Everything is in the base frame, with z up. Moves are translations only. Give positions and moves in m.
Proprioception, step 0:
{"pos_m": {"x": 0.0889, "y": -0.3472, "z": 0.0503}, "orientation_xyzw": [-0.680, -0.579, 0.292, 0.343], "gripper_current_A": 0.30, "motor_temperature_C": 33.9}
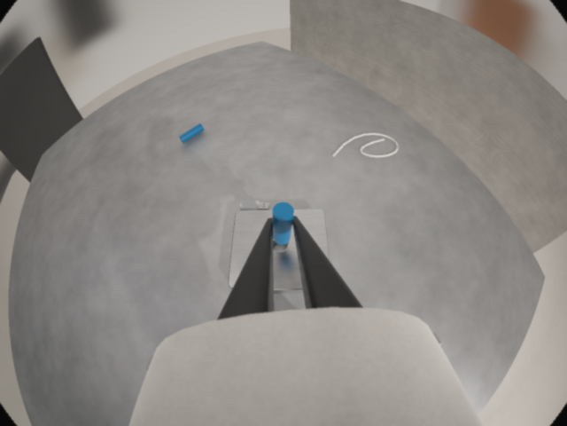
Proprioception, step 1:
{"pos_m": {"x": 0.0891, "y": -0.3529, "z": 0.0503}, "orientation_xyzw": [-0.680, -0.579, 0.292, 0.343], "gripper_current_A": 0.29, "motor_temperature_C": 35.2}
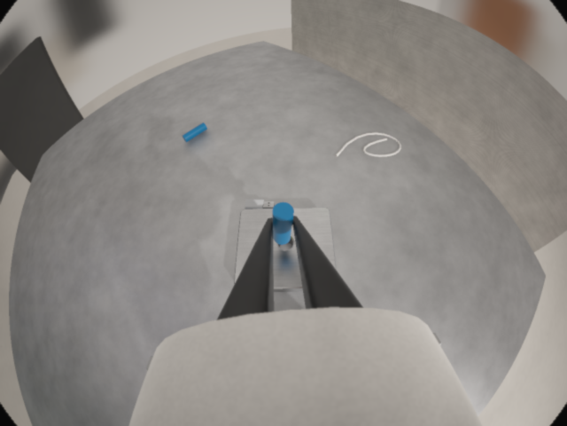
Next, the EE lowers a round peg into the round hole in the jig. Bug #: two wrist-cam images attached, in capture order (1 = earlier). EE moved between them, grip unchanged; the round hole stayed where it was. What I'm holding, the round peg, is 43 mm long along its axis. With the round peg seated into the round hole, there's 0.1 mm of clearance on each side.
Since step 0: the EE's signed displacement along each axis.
{"x": 0.0002, "y": -0.0057, "z": 0.0000}
